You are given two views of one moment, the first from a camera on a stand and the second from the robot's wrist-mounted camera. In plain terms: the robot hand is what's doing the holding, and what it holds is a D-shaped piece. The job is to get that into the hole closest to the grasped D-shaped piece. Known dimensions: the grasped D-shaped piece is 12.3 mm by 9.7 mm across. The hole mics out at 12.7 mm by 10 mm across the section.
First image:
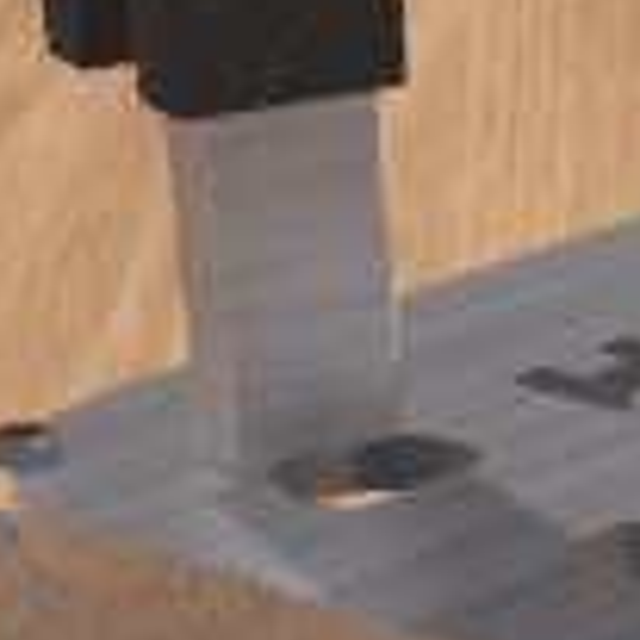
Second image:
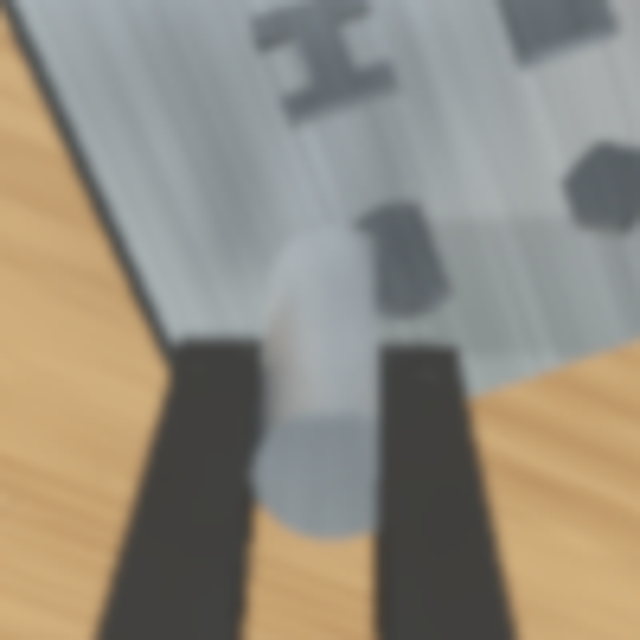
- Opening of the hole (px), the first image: (378,469)
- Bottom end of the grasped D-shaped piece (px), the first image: (301,437)
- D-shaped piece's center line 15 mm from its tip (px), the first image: (278,192)
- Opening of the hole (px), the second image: (402,261)
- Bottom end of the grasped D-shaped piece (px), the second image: (335,283)
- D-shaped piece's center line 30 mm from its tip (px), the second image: (332,429)
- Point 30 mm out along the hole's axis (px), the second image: (427,397)
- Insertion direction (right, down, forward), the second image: [-0.13, -0.43, 0.89]
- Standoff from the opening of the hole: 0 mm
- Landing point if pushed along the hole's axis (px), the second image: (335,281)
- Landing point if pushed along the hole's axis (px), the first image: (301,444)
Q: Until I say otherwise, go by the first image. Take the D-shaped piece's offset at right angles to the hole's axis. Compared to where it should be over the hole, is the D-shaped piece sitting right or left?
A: left
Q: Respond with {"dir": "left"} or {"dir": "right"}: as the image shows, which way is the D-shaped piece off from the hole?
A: {"dir": "left"}
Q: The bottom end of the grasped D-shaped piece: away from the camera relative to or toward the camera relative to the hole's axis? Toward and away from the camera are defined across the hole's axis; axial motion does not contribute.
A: Away
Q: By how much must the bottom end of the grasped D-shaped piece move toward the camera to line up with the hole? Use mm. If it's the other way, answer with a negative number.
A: +5
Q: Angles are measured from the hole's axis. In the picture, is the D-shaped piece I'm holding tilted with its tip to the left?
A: No
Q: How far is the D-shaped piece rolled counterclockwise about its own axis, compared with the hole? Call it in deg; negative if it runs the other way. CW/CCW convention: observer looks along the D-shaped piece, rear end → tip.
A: -22
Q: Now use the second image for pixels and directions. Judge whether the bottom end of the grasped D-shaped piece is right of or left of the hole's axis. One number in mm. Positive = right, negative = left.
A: -7
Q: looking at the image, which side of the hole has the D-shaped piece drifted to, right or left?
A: left
